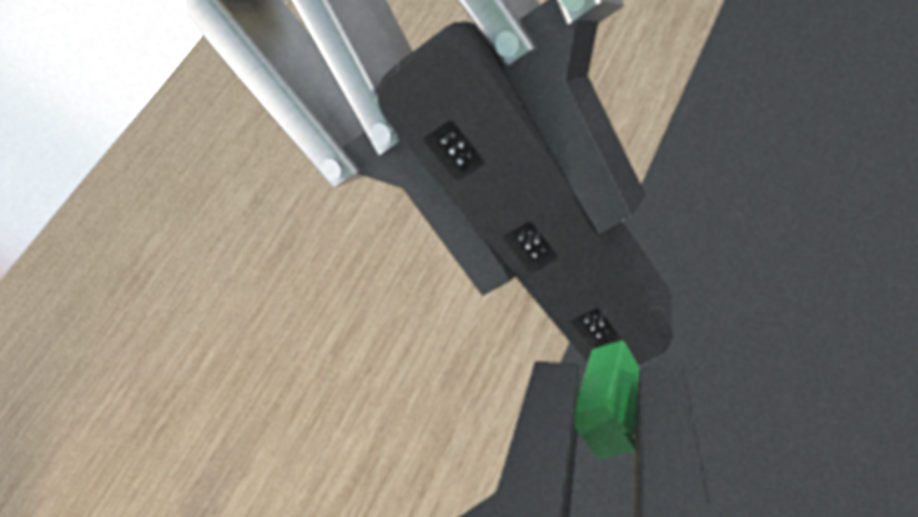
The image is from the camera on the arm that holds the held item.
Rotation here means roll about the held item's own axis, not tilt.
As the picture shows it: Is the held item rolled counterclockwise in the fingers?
yes
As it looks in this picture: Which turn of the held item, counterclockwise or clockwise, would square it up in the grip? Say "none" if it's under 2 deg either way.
clockwise
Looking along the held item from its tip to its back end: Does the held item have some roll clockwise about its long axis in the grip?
yes
